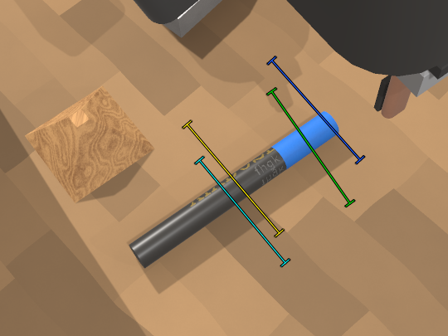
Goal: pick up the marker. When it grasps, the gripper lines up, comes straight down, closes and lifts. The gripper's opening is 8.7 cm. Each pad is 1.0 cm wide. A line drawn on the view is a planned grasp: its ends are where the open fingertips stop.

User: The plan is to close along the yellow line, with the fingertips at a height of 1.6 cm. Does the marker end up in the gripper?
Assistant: No.
